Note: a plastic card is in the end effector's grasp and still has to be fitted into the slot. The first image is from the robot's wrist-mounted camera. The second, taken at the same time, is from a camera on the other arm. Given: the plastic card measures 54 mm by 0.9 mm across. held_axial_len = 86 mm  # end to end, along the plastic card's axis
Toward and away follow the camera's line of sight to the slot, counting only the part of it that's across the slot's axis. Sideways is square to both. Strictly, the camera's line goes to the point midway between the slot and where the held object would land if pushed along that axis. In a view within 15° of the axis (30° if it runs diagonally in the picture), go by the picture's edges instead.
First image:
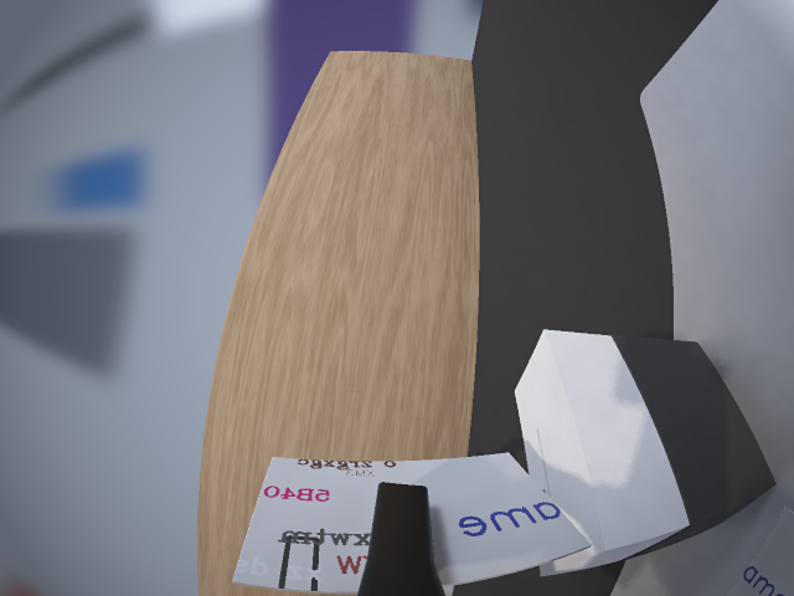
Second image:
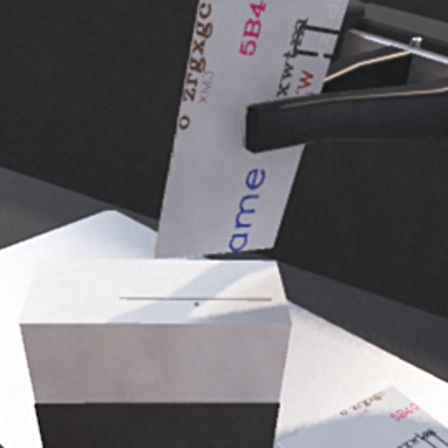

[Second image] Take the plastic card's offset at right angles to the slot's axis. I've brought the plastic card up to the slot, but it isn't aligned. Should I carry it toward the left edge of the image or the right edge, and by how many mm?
The left edge, 6.6 mm
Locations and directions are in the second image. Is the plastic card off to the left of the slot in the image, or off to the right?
It's off to the right.
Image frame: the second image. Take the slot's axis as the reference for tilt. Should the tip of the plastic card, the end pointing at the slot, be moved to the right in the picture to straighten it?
Yes
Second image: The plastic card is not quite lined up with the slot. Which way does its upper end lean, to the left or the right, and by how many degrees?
To the right, 10°
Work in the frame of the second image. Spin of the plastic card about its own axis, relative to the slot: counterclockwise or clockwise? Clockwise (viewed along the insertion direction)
counterclockwise
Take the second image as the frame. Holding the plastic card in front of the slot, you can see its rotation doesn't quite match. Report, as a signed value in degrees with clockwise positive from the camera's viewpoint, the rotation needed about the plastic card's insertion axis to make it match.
+31 degrees
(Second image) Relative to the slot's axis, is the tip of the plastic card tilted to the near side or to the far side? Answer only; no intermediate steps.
near side
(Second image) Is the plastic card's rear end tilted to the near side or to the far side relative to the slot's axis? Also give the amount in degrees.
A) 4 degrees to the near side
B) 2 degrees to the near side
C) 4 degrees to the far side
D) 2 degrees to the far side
C
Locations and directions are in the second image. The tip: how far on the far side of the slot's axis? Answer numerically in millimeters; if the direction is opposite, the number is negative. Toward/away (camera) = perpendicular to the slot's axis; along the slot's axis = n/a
15.6
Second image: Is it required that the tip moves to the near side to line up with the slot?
yes
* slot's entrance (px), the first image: [548, 488]
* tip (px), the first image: [544, 493]
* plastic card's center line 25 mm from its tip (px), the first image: [472, 506]
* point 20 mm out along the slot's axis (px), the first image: [498, 490]
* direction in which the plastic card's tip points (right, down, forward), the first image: [0.99, 0.05, 0.15]
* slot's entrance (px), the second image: [196, 299]
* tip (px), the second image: [216, 253]
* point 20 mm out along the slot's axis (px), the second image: [198, 249]
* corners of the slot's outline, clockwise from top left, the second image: [121, 297], [270, 298], [270, 300], [120, 299]
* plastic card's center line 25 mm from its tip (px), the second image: [233, 187]
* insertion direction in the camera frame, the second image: [-0.04, 0.75, 0.66]
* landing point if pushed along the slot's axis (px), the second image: [215, 276]
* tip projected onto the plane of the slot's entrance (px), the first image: [570, 491]
